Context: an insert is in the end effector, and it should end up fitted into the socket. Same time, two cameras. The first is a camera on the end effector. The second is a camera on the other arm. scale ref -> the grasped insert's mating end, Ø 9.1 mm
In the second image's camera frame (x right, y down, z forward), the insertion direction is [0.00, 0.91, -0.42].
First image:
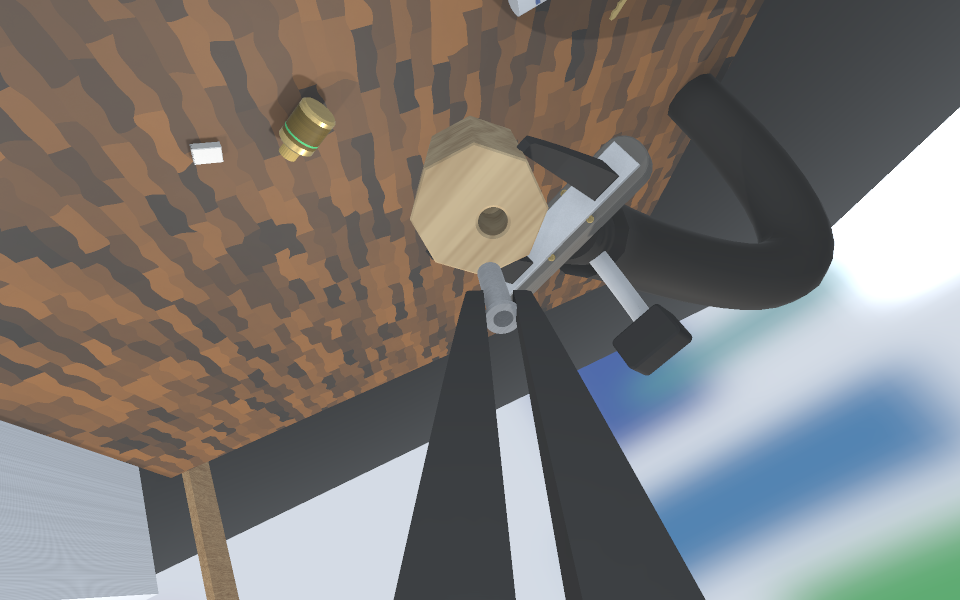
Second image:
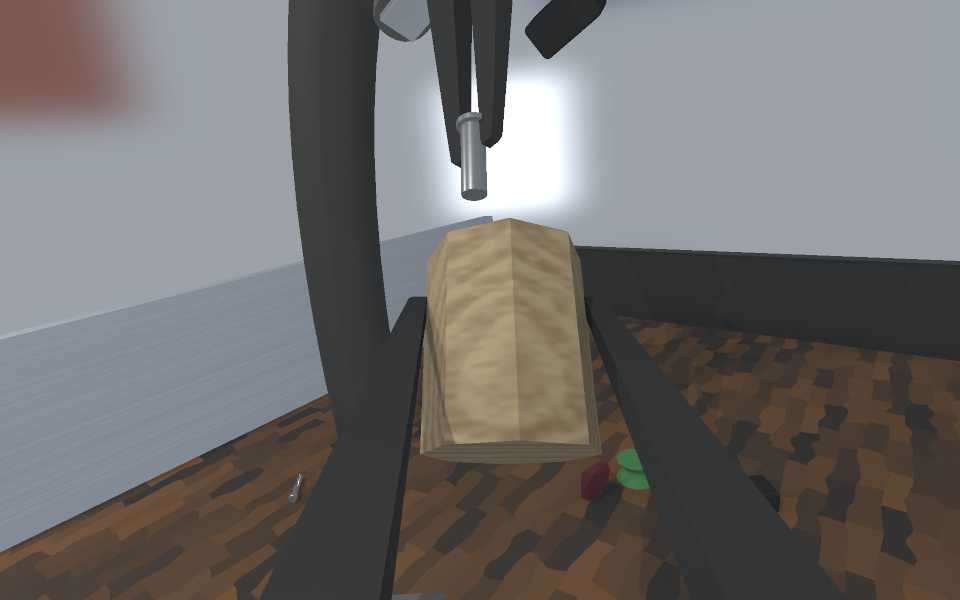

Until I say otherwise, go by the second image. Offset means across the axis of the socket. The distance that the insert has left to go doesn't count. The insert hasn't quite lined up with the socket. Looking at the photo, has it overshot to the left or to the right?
It has overshot to the left.
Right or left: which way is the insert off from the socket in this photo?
It's off to the left.
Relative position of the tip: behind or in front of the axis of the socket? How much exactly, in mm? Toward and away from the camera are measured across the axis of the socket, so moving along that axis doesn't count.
8 mm in front
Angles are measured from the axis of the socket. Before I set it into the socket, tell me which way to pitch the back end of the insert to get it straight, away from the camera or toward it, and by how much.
Away from the camera by 8.3°
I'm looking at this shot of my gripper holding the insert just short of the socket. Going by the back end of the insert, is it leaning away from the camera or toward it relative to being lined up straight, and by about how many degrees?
Toward the camera, 8.3°
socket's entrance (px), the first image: (493, 222)
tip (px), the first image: (489, 272)
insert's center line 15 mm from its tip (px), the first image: (496, 294)
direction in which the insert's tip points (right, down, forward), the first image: [-0.12, -0.55, 0.83]
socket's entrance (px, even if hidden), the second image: (507, 250)
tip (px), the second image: (474, 194)
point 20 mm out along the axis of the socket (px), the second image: (506, 201)
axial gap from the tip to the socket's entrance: 18 mm
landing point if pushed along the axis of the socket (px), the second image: (474, 239)
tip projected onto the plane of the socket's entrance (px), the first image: (486, 253)
